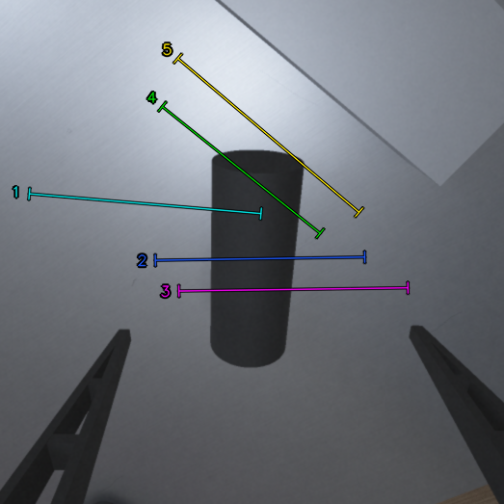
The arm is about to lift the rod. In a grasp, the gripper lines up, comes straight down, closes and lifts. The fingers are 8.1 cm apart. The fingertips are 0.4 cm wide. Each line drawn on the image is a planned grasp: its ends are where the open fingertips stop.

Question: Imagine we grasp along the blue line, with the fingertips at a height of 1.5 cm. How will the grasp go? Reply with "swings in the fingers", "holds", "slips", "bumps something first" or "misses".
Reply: holds
